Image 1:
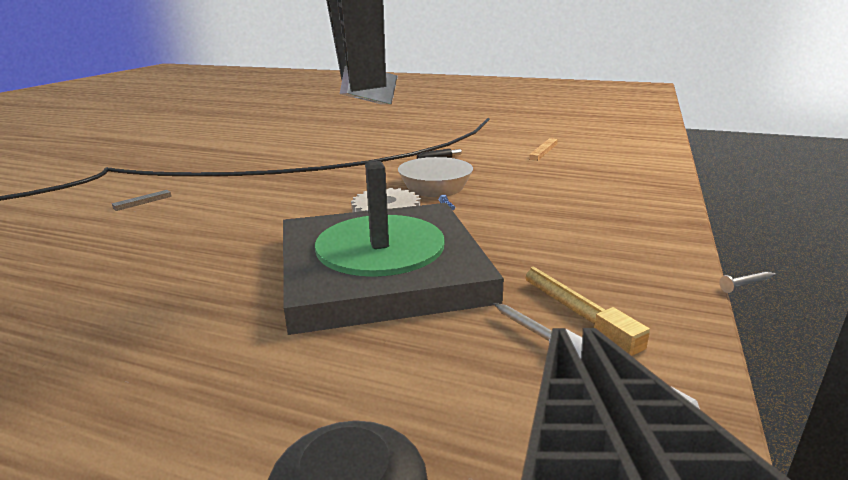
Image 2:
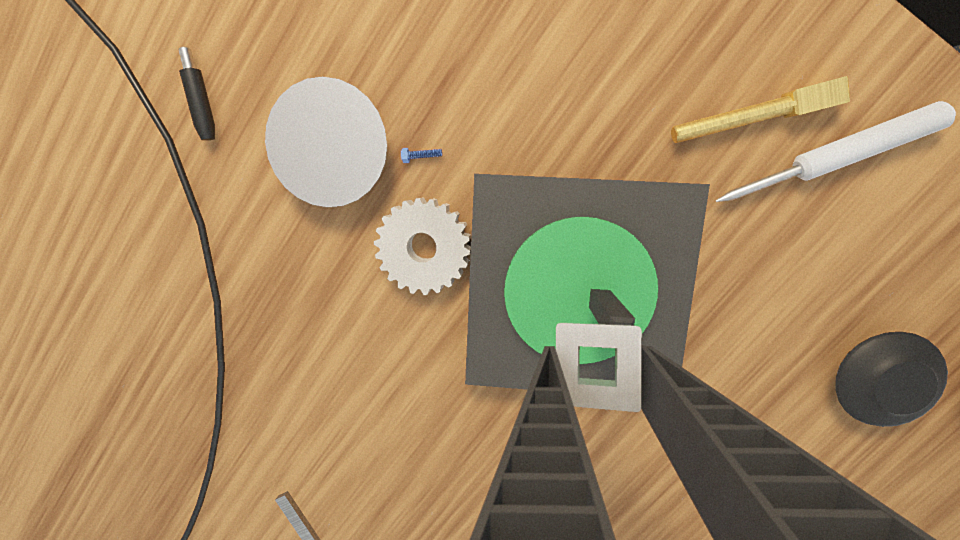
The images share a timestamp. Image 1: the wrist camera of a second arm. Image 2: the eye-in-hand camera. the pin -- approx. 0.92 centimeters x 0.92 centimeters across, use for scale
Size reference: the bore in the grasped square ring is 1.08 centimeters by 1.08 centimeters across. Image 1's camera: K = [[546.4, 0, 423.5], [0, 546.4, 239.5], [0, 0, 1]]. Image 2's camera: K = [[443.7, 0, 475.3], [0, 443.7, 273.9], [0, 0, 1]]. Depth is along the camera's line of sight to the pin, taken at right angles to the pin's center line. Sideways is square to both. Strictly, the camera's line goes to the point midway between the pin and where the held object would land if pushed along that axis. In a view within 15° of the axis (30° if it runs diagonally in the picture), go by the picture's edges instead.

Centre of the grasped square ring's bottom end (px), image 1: (365, 99)
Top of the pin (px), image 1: (374, 163)
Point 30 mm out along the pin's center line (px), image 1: (371, 104)
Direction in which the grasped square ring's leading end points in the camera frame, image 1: [-0.22, 0.96, 0.17]
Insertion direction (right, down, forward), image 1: [0.02, 0.90, 0.43]
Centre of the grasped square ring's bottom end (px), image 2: (597, 361)
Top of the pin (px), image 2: (622, 330)
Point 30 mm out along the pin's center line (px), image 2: (645, 361)
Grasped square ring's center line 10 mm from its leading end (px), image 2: (597, 364)
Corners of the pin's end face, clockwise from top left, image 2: (615, 322), (631, 323), (629, 338), (613, 337)
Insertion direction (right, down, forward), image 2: [0.08, -0.20, 0.98]
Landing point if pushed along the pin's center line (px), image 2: (582, 330)
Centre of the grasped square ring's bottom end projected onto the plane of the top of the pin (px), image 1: (368, 155)
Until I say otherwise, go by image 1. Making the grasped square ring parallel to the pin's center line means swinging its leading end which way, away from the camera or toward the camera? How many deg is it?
Away, 14 degrees
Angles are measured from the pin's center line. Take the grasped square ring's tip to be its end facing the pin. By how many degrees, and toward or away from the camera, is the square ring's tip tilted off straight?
14 degrees, toward the camera.
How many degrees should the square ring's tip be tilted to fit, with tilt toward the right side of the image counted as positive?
15°
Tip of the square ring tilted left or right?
Left
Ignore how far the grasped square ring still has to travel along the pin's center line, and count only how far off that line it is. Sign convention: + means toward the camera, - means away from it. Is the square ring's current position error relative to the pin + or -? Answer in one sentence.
The error is -.
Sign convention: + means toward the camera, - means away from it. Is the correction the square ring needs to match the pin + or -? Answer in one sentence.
The correction is +.
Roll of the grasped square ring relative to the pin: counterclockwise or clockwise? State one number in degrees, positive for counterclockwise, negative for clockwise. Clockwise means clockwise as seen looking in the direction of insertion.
3
